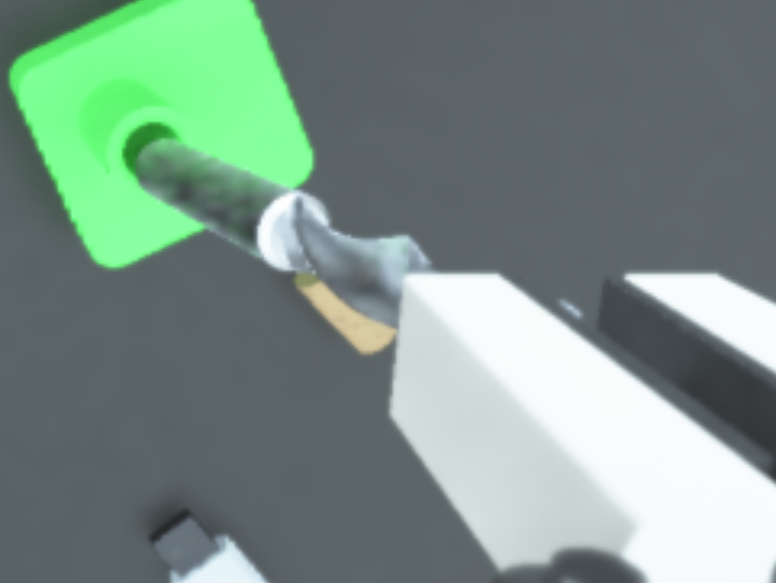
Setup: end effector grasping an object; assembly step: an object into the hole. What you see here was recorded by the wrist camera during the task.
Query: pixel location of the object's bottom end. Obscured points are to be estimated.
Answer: (162, 167)
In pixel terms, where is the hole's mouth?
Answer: (154, 153)
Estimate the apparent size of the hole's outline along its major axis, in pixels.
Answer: 62 px
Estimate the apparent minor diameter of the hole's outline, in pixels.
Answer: 58 px
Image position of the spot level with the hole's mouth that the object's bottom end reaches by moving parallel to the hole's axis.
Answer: (149, 155)
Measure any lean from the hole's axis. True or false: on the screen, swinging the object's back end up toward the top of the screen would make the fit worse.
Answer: True
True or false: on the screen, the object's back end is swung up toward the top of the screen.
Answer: True
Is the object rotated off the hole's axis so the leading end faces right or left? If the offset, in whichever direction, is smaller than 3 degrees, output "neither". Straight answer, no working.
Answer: left
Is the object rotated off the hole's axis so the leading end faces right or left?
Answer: left
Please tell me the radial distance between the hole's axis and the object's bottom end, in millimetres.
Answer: 1 mm
